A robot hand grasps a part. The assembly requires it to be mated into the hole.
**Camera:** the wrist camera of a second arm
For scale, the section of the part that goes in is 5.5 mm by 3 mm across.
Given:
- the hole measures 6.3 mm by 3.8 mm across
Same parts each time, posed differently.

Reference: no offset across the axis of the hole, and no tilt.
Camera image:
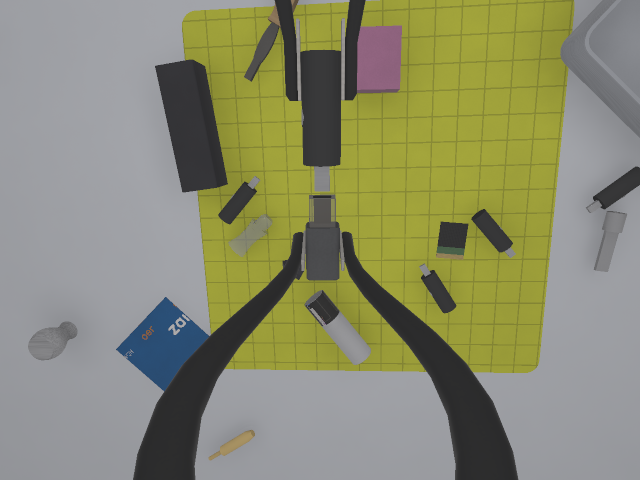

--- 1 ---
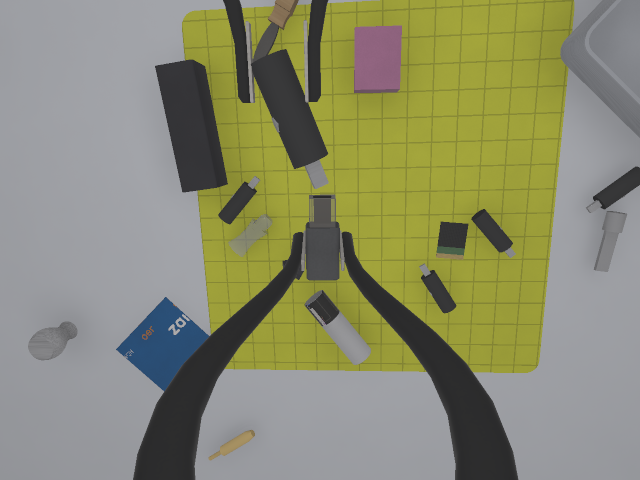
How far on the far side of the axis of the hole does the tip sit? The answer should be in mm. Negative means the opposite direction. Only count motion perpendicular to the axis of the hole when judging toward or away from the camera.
+0.3
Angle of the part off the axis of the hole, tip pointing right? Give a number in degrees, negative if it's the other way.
+22
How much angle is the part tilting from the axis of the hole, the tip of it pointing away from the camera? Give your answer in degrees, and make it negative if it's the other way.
0

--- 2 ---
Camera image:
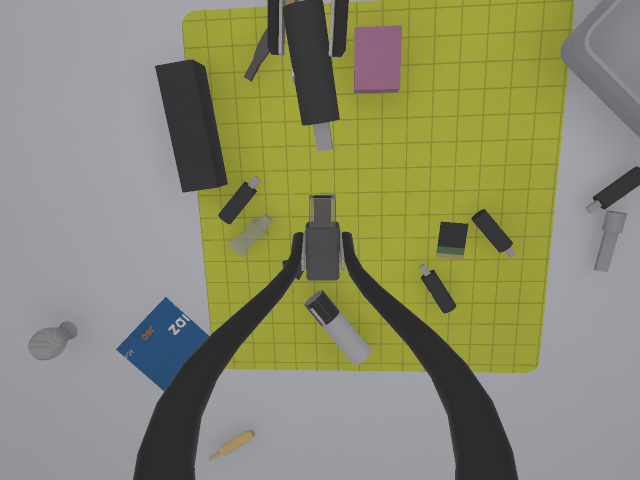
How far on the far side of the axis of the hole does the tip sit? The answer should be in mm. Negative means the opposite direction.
+1.4
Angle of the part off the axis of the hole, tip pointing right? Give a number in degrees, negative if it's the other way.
+9
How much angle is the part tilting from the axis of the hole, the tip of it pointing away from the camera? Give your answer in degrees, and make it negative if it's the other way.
+1

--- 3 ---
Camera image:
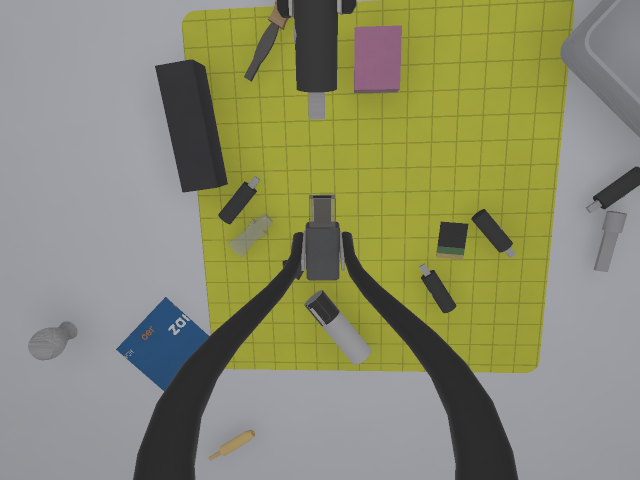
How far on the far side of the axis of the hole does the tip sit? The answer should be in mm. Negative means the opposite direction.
-0.9
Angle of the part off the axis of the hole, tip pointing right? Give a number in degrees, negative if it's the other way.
0
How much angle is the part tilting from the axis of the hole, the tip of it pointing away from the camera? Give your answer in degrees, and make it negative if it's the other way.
+11

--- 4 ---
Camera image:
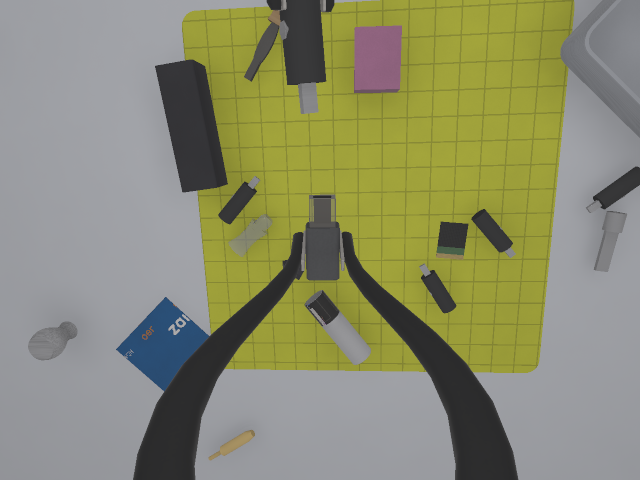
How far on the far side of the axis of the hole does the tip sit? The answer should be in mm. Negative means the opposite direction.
+0.1
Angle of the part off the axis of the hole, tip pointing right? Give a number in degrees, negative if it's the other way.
+4
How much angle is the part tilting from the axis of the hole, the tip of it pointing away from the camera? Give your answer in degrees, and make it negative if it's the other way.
0

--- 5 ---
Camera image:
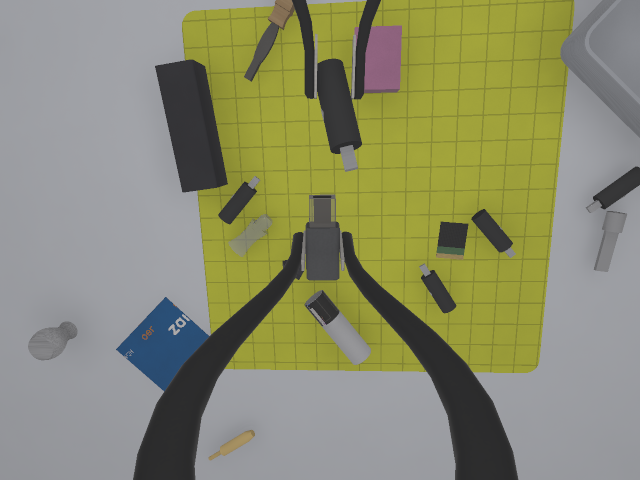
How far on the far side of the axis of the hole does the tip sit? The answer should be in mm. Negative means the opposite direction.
+22.4
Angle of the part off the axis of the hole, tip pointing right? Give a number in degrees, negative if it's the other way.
+12
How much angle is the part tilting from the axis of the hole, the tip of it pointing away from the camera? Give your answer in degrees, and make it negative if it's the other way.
-27

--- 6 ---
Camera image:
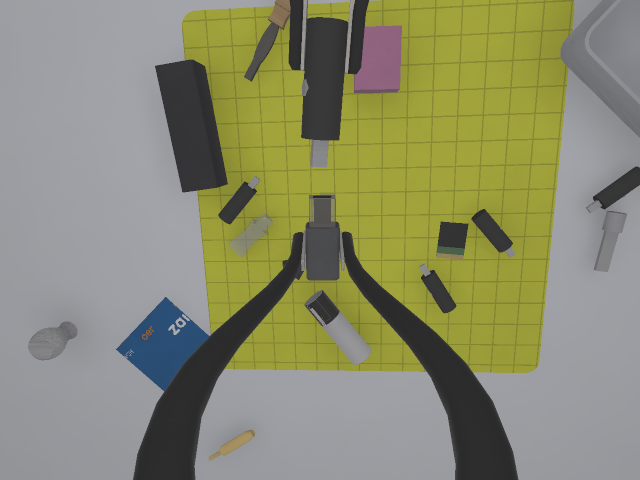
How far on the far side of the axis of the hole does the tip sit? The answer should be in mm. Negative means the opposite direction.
-1.1
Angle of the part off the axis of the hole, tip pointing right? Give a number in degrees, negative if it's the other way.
-4
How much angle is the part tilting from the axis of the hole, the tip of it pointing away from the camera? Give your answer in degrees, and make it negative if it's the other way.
0

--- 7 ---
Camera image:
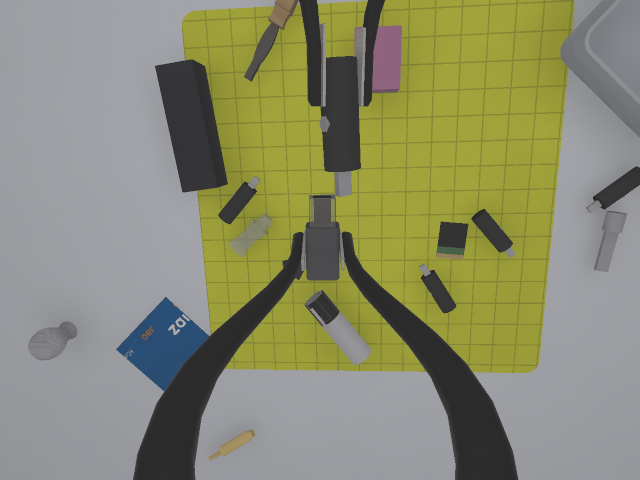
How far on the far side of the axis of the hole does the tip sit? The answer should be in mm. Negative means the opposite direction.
+0.9
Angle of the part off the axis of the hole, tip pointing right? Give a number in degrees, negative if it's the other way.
+3
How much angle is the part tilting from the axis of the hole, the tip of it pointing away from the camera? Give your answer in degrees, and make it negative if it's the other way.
0
